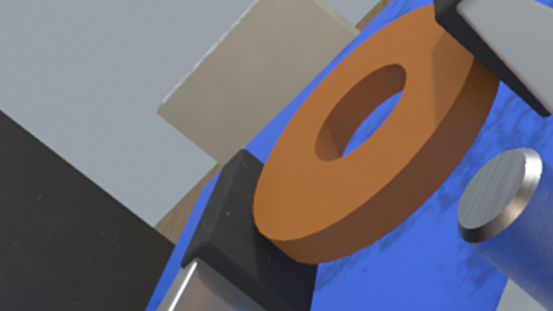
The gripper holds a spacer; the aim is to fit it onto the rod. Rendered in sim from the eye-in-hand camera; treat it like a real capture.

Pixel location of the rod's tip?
[491, 188]
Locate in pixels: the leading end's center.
[384, 134]
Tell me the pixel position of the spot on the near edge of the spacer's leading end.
[440, 188]
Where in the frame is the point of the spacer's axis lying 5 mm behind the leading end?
[367, 118]
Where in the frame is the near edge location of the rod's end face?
[509, 202]
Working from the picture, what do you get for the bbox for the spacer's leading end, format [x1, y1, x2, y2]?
[279, 25, 503, 264]
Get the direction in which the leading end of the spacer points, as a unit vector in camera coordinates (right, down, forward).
[0.68, 0.68, 0.27]
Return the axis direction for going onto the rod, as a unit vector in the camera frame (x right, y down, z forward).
[0.74, 0.65, 0.16]
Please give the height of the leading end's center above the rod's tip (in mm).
25.8
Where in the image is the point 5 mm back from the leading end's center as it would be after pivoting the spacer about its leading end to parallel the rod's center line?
[365, 118]
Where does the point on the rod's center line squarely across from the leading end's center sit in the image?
[400, 109]
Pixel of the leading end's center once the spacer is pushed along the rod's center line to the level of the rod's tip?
[477, 213]
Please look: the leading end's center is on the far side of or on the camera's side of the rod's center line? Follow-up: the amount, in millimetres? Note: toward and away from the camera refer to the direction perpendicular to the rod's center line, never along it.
2.5 mm to the camera's side
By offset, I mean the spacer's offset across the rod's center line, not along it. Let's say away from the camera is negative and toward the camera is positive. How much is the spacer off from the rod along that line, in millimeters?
+2.5 mm
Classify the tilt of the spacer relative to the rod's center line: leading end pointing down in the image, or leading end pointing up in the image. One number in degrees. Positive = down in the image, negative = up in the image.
3
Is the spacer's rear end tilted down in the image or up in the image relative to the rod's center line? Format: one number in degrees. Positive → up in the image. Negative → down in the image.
3
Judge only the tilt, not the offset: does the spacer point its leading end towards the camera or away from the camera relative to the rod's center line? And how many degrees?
7° away
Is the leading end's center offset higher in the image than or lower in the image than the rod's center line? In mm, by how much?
5.8 mm lower
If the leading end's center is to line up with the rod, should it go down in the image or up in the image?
up
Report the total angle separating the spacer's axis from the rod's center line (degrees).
7
